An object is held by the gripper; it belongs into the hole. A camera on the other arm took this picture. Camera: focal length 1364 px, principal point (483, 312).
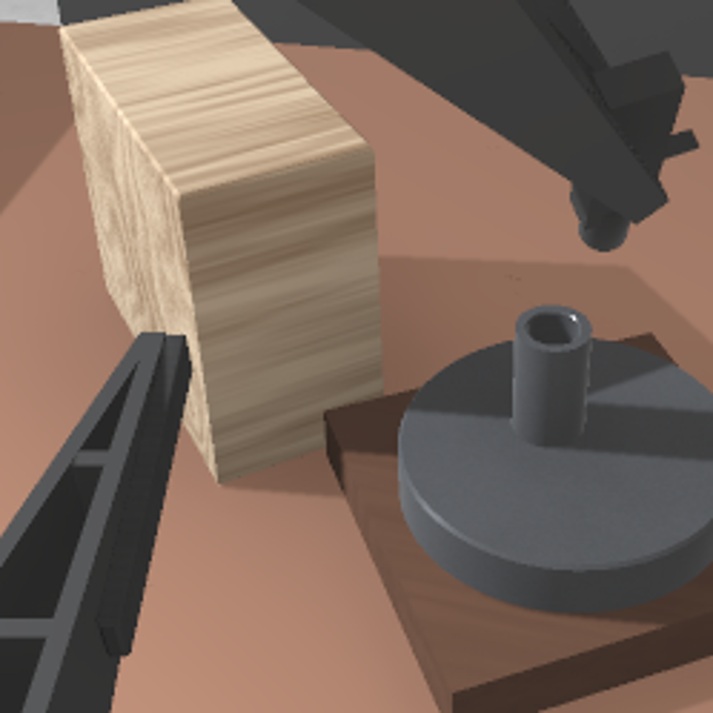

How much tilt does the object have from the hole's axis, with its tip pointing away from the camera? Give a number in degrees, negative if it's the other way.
29
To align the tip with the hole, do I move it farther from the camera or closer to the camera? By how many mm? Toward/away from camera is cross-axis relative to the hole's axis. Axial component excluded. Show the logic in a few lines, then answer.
Tip at (602, 230), hole at (553, 327)
Gap along the axis ≈ 19.4 mm
Pushed straight in, it lands at (594, 334)
Its miss has a component of 3.7 px closer to the camera
Scale that way ≈ 3.88 px/mm
Offset = 3.7 / 3.88 = 1.0 mm
Answer: 1.0 mm farther
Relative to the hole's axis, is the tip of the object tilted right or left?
left
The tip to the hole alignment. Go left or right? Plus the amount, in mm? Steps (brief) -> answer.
Tip at (602, 230), hole at (553, 327)
Gap along the axis ≈ 19.4 mm
Pushed straight in, it lands at (594, 334)
Its miss has a component of 41.1 px right
Scale that way ≈ 6.38 px/mm
Offset = 41.1 / 6.38 = 6.4 mm
Answer: 6.4 mm left
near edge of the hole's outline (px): (552, 344)
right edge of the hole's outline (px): (580, 329)
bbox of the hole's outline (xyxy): [527, 311, 580, 344]
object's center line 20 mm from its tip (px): (619, 162)
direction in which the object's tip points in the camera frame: [-0.03, 0.41, 0.91]
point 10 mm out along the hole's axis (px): (556, 275)
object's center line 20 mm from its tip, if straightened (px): (612, 110)
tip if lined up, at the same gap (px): (559, 224)
